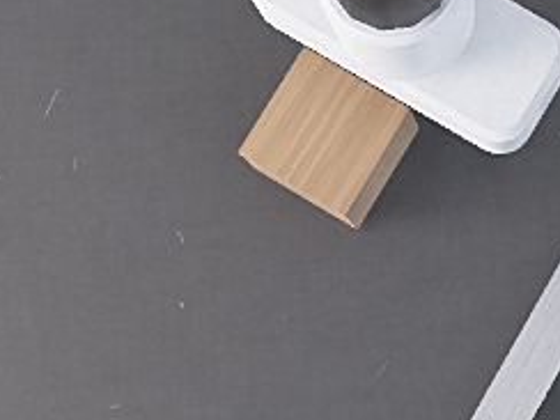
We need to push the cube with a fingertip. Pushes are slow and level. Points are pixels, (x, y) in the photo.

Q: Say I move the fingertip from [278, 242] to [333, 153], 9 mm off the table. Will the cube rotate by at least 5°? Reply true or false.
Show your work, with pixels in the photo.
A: In the photo, it goes mostly up.
The center of mass is at [331, 140]. Projected to the push's height, it's at [336, 146].
The push's line passes through the center of mass.
Pushing up, through the center of mass, slides it with almost no turn.
Answer: false
